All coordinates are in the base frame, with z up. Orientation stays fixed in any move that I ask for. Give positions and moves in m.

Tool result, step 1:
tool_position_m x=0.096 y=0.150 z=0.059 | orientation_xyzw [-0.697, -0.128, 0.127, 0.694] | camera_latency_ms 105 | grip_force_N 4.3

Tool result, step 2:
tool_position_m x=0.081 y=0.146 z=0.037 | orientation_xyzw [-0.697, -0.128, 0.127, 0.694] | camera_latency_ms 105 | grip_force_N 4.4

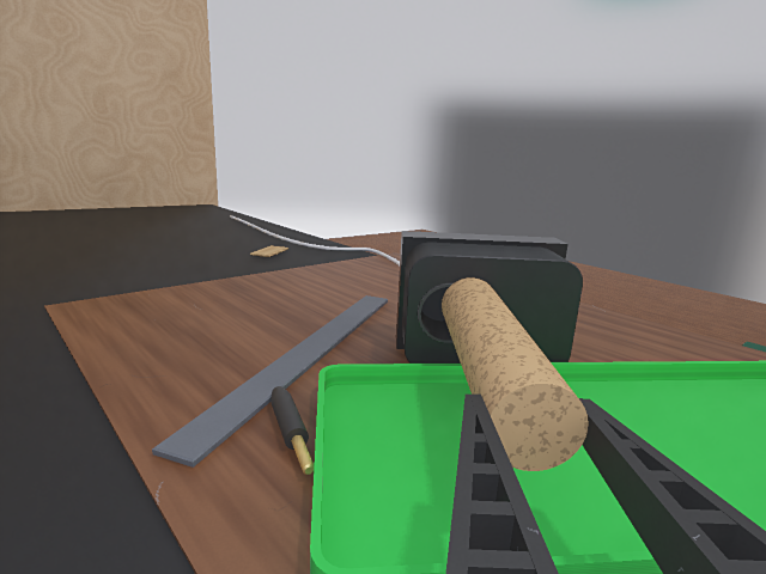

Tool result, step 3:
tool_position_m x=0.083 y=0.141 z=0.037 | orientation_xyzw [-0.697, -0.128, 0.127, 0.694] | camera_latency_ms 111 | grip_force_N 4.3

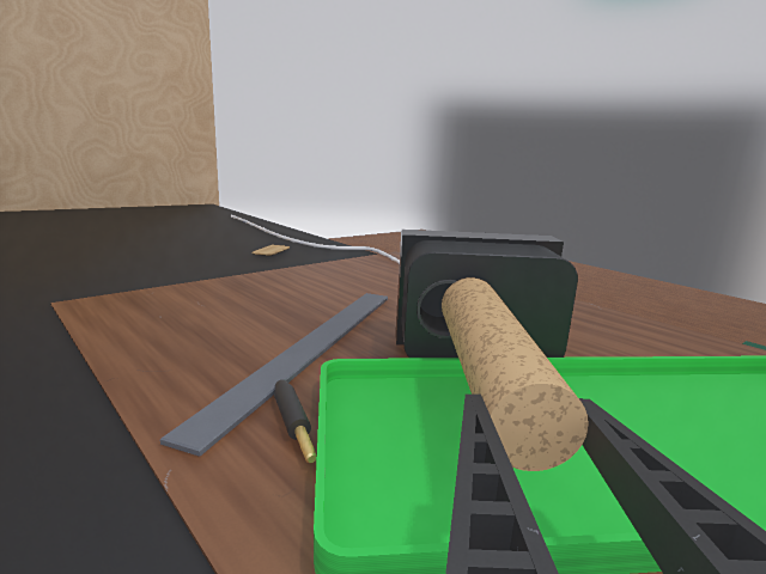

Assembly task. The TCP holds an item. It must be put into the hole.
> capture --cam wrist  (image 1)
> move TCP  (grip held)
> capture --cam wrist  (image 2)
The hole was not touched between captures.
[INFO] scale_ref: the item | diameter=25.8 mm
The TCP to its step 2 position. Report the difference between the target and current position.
x=-0.002 y=0.005 z=0.000
